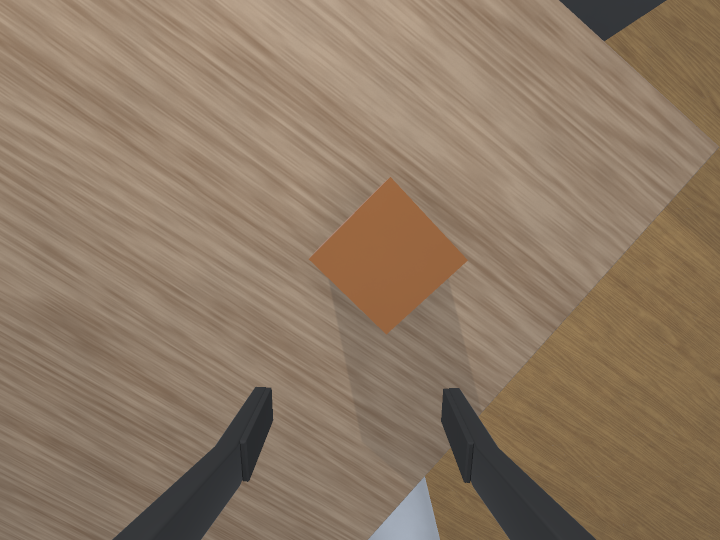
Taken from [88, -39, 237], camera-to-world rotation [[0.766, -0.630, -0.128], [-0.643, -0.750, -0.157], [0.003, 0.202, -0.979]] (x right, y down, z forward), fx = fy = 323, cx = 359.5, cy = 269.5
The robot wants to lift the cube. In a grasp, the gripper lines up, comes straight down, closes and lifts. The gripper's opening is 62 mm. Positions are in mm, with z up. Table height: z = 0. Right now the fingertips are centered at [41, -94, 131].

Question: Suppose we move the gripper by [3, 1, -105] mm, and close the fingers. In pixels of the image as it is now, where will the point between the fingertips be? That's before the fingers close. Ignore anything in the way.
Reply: [360, 307]

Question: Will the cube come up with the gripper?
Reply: No.

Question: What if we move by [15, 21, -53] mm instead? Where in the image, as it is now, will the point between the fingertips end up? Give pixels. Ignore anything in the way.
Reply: [353, 296]

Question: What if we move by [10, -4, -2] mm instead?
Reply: [384, 391]

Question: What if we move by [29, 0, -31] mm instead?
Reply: [406, 325]

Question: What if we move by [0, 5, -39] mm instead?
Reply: [350, 347]

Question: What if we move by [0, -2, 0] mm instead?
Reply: [361, 408]

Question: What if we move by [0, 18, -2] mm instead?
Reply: [325, 366]

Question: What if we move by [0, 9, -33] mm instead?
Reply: [345, 347]

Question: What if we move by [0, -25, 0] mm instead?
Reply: [399, 449]
